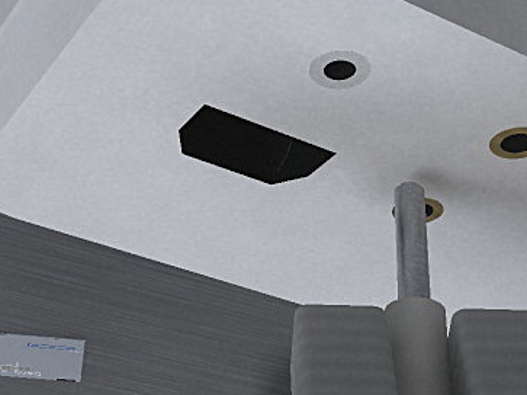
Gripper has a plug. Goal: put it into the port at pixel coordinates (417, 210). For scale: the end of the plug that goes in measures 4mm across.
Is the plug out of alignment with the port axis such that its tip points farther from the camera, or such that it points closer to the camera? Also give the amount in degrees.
farther, 1°
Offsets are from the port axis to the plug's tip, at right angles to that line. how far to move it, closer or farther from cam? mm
farther, 11 mm
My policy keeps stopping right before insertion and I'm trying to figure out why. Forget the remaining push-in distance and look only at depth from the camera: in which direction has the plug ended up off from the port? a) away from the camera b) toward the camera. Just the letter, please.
b
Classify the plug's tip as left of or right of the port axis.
left
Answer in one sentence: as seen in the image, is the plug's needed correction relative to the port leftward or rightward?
Its needed correction is rightward.
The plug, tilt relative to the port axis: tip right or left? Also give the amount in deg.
right, 3°
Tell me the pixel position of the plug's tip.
(408, 187)
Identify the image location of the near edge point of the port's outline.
(416, 202)
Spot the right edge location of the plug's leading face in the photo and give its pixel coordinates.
(419, 187)
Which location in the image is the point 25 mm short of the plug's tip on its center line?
(417, 365)
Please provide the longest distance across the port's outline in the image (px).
31 px
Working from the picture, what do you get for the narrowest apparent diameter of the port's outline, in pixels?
16 px
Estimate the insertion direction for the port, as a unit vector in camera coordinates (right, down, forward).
[0.03, -0.78, 0.63]
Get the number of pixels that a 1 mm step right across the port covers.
7.1
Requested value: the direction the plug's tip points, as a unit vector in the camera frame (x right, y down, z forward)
[0.07, -0.77, 0.64]
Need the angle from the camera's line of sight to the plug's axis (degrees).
57°
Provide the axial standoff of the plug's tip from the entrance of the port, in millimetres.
3 mm
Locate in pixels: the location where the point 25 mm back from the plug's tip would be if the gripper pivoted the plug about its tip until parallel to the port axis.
(427, 366)
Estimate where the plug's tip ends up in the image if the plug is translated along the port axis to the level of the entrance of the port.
(407, 169)
